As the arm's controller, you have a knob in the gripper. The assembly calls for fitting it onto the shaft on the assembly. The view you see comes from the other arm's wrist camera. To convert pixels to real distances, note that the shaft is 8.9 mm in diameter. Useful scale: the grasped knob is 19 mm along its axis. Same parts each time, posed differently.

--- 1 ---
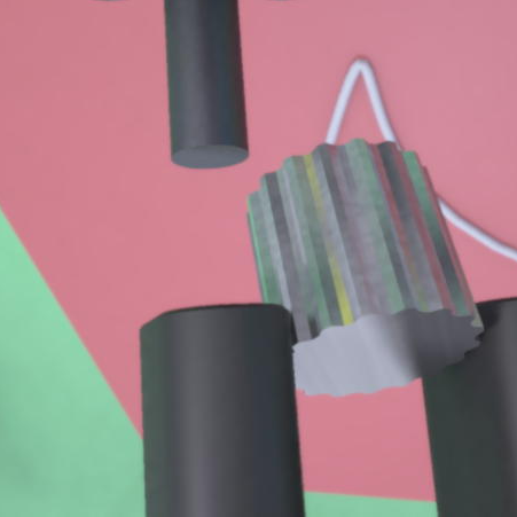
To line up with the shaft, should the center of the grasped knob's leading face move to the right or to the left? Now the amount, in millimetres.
Left, 14 mm
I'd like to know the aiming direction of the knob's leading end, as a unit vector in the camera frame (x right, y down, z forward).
[-0.14, -0.82, 0.56]

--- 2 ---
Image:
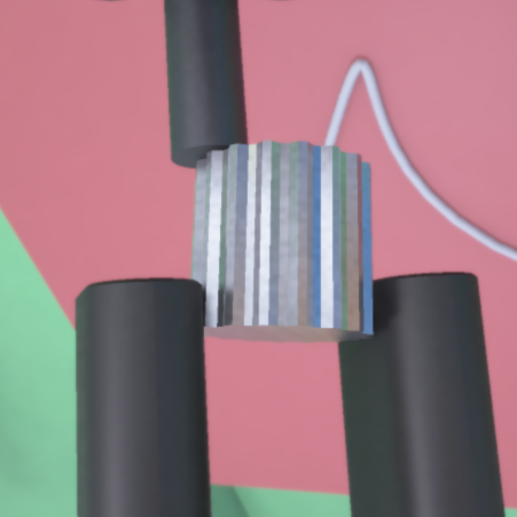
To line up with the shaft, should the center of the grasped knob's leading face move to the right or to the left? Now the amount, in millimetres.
Left, 8 mm
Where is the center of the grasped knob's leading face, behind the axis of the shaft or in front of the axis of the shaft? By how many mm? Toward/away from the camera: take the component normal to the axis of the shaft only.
Behind, 3 mm
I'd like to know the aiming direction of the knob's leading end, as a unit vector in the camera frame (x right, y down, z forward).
[0.03, -0.97, 0.25]

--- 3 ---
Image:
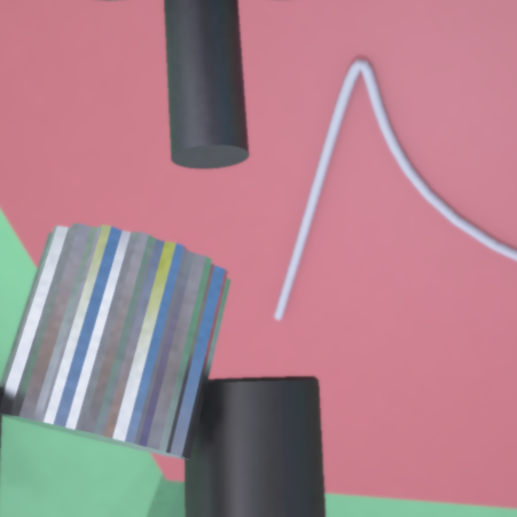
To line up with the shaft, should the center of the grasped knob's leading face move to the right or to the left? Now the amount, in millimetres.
Right, 8 mm
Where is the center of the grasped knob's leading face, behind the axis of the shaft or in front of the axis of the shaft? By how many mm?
Behind, 1 mm
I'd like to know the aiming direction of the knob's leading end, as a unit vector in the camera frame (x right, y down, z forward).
[0.21, -0.91, 0.35]
